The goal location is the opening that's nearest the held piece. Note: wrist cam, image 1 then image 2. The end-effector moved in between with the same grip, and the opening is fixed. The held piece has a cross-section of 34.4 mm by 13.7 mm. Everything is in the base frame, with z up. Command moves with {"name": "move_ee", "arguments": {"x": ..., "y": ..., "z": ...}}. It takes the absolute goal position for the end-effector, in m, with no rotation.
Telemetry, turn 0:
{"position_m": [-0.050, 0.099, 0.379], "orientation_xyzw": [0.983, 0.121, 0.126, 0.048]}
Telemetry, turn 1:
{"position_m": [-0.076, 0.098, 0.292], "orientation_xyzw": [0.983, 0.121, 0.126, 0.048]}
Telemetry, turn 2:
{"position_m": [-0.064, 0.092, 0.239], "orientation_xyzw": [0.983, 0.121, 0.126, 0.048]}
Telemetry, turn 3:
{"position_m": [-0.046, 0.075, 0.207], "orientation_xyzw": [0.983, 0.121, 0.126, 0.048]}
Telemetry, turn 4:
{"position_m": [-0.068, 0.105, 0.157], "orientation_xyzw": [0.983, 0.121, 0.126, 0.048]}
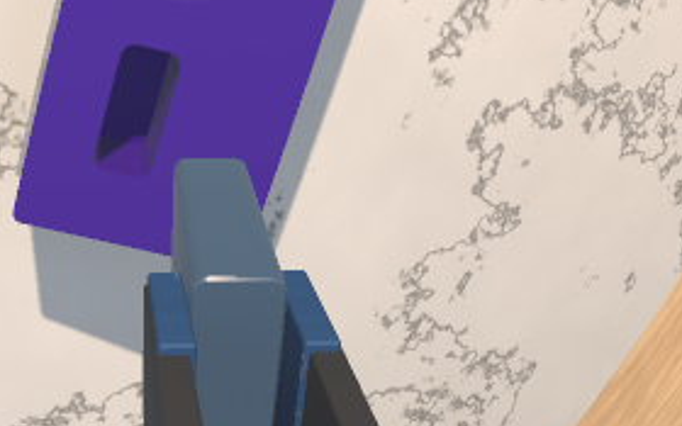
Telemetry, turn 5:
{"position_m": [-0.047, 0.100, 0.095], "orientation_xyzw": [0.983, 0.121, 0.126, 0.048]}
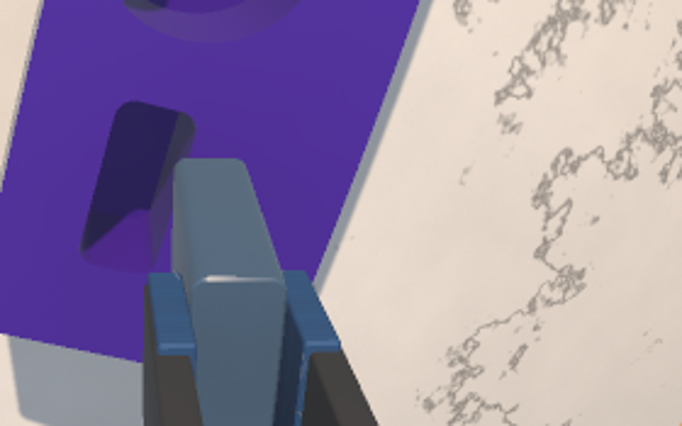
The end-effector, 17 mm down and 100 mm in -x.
{"name": "move_ee", "arguments": {"x": -0.147, "y": 0.100, "z": 0.078}}
